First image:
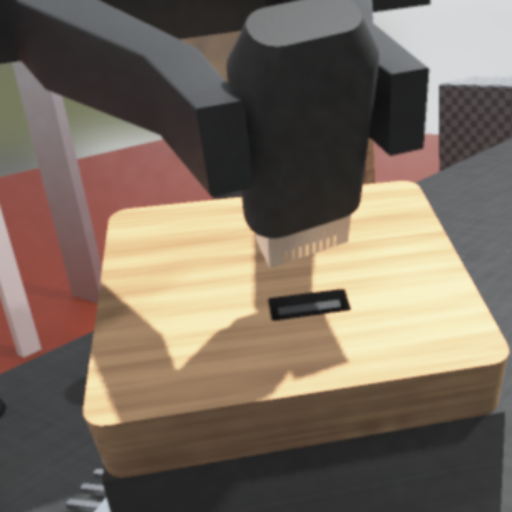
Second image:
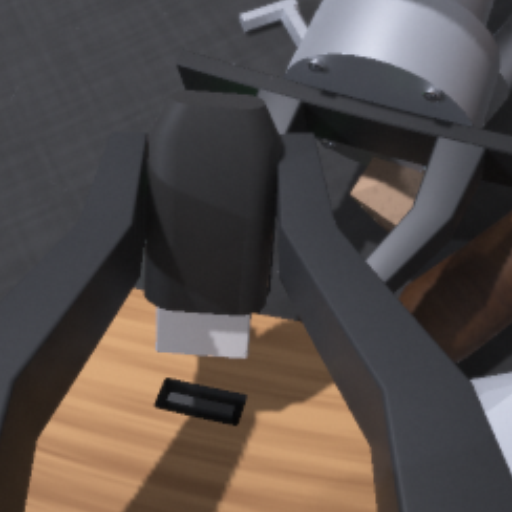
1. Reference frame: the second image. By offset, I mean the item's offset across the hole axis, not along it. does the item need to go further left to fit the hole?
yes
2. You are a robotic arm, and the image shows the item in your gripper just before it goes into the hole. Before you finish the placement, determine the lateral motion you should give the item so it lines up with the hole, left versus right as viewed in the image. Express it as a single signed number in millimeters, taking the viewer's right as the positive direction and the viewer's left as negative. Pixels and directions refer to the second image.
-1 mm
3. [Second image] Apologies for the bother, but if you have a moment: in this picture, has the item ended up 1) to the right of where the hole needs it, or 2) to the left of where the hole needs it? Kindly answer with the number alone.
1
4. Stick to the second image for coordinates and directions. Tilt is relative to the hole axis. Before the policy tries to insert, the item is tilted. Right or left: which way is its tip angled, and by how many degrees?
Left, 6.6 degrees
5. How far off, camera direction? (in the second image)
2 mm too far from the camera.
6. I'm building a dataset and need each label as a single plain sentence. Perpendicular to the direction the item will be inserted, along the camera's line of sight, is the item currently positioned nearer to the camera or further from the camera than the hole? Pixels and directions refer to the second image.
It is positioned further from the camera.
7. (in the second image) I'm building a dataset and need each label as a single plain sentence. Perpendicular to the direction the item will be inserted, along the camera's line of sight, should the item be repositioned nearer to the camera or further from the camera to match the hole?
It should be repositioned nearer to the camera.
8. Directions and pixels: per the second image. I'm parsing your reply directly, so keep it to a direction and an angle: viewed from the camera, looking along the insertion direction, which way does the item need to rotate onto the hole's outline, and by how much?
clockwise 13.9°
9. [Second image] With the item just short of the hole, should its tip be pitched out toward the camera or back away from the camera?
Back away from the camera
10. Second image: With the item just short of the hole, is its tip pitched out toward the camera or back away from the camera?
Out toward the camera
